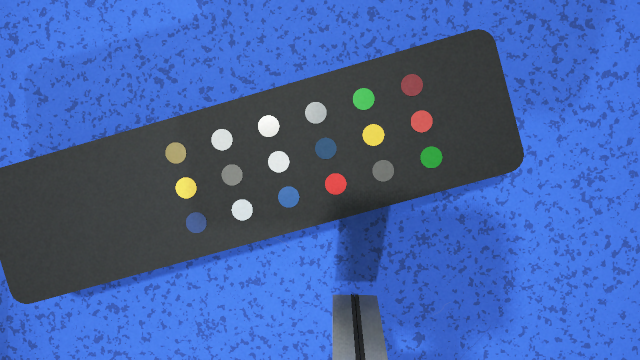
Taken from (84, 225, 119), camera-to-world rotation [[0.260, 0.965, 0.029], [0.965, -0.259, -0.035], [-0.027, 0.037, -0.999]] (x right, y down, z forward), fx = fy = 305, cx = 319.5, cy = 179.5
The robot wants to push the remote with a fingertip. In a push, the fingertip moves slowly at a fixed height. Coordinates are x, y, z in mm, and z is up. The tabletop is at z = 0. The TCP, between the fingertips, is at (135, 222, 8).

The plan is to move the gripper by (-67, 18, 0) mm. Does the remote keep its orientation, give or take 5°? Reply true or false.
false
